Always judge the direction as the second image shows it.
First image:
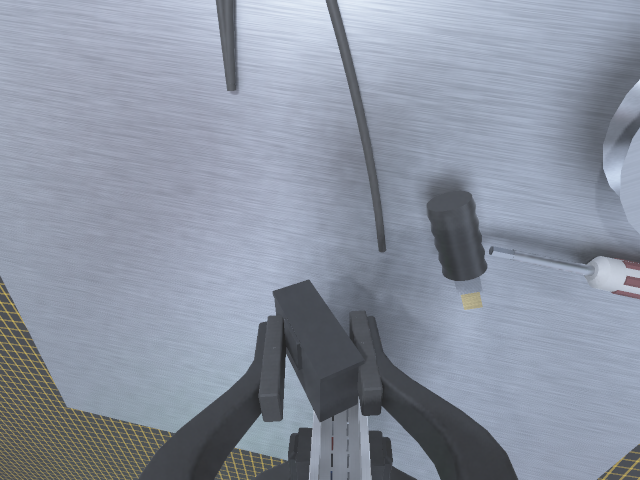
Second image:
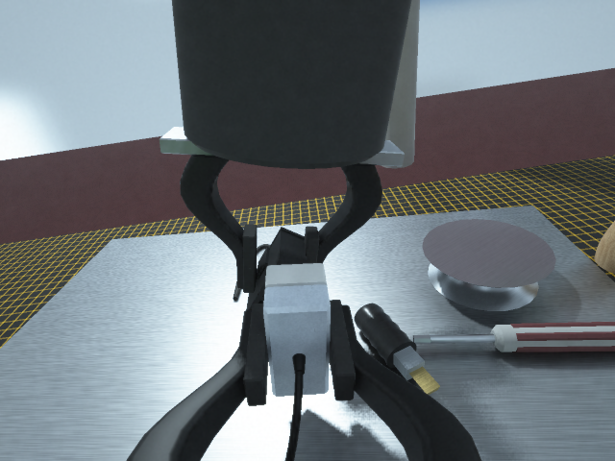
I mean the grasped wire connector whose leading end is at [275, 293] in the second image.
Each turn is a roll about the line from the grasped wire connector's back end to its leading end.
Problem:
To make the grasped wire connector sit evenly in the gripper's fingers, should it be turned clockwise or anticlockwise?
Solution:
anticlockwise

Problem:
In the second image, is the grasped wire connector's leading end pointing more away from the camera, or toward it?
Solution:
toward

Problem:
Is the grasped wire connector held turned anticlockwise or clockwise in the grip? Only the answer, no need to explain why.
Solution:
clockwise
